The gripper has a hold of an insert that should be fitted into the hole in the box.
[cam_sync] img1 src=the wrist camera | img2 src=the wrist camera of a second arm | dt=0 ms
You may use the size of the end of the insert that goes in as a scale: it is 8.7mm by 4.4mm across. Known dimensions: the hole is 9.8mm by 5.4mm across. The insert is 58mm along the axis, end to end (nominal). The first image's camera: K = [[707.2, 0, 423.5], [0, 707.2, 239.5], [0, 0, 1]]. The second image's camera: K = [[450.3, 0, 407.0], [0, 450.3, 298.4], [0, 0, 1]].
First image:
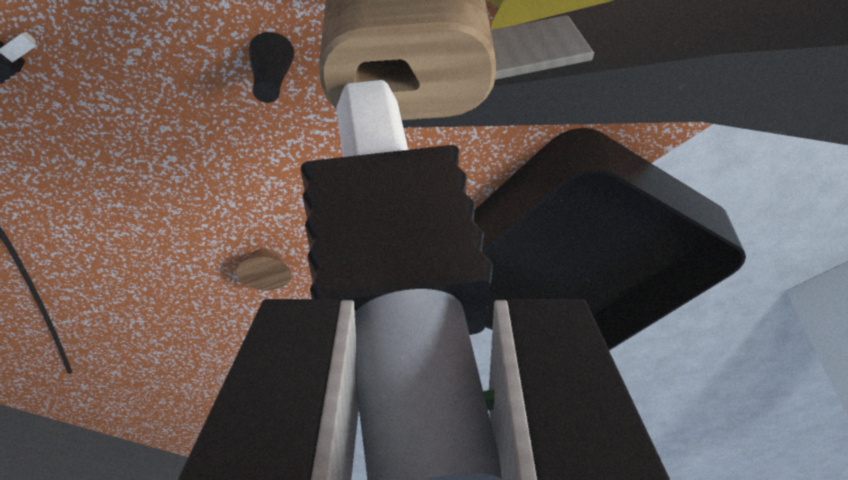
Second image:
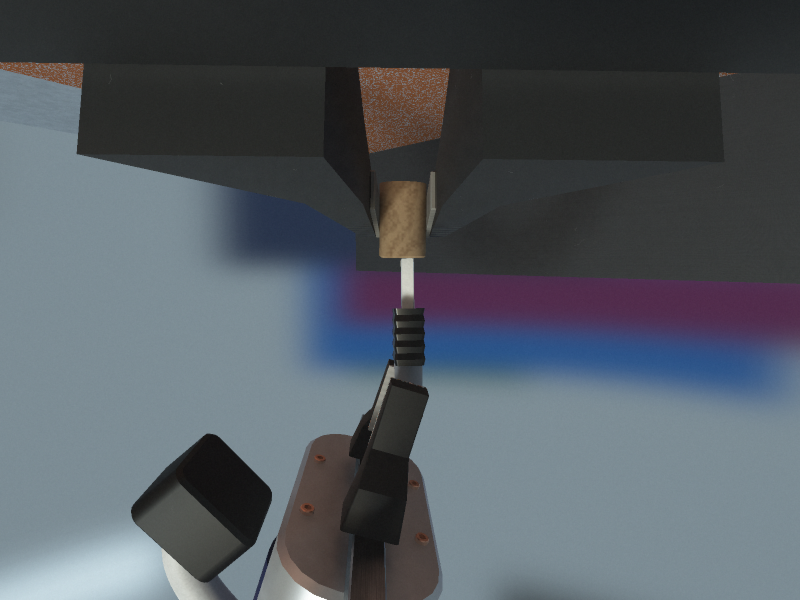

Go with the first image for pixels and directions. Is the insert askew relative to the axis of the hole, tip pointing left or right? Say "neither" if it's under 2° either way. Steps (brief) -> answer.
Tip at (365, 93)
50 mm back along its center line: (424, 418)
If it were straight, that would be at (357, 421)
The difference has a component of 67.7 px right
At about 10.47 px/mm, that's 67.7 / 10.47 = 6.5 mm
Its tail end leans asin(6.5 / 50) = 7° that way, so its tip points left
Answer: Left
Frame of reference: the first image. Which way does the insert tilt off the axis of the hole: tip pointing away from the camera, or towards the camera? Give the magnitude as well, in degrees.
0°
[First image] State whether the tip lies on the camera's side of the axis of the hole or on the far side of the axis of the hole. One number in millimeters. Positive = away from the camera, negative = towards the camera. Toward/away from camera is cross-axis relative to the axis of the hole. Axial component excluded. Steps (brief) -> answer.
The first image: tip at (365, 93), hole at (384, 76)
The second image: tip at (406, 259), hole at (401, 257)
Let g be the gap along the axis, d the offset away from the first image's camera, and s the offset to the right in the first image
s ≈ -2.6 mm
In the first image it looks 2.4 mm out along the axis: 0.59 g + 0.81 d + 0.02 s = 2.4
In the second image it looks 0.7 mm out along the axis: 1.0 g + 0.02 s = 0.7
Solving: g = 0.8 mm, d = 2.5 mm
Answer: 2.5
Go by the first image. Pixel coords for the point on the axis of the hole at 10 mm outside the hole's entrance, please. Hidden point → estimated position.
(384, 123)
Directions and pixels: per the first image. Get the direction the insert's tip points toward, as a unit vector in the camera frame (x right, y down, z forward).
[-0.17, -0.76, 0.63]
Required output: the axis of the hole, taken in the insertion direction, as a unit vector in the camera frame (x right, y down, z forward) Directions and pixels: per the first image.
[-0.04, -0.76, 0.65]
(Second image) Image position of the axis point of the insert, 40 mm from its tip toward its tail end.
(408, 367)
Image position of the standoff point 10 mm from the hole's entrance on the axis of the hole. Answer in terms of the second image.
(400, 284)
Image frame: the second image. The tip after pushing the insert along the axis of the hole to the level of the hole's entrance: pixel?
(406, 257)
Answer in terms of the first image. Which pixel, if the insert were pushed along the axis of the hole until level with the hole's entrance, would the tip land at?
(365, 90)
